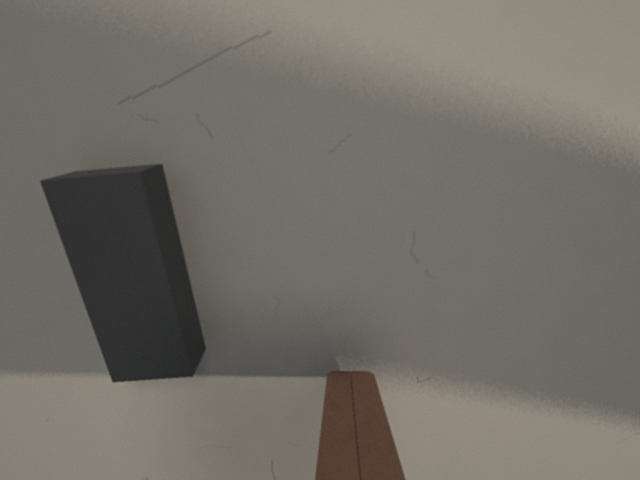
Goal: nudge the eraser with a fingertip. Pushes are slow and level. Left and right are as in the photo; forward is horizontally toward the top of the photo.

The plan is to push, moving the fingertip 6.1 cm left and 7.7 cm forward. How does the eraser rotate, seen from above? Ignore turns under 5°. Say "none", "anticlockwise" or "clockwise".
anticlockwise
